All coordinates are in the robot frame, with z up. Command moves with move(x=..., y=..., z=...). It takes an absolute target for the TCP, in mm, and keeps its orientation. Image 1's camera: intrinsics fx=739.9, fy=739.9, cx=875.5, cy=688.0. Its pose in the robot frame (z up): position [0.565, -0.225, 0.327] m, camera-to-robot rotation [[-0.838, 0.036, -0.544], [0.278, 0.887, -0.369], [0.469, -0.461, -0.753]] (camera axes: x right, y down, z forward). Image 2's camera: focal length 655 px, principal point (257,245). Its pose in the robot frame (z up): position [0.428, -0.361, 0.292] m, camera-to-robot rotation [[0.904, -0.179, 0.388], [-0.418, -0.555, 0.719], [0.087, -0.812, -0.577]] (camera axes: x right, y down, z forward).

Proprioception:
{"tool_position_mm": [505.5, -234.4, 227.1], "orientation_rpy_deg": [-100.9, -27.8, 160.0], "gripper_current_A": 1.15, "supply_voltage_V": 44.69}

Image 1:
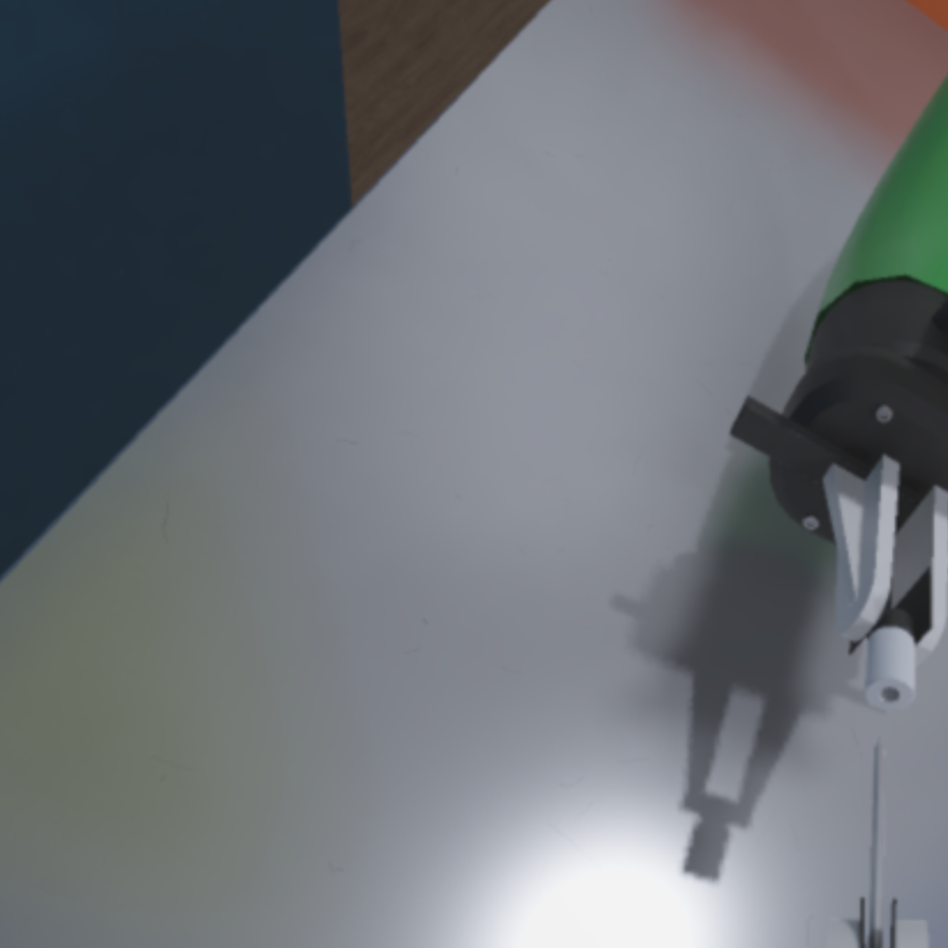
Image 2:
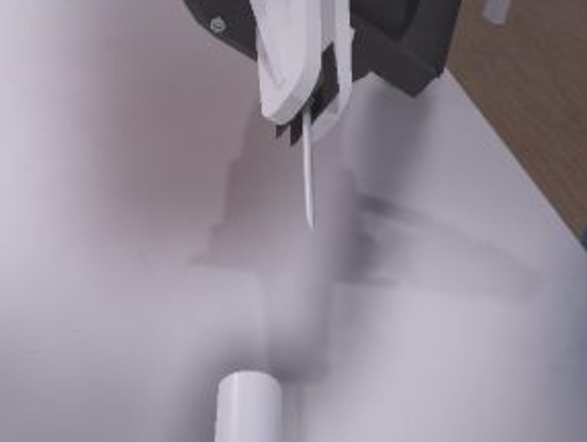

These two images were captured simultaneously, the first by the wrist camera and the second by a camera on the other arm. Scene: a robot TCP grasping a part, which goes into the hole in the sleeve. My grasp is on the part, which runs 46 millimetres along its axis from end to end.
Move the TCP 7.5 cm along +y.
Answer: move(x=505.5, y=-159.4, z=227.1)

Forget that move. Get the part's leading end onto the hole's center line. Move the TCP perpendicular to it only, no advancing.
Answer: move(x=497.1, y=-227.6, z=212.0)
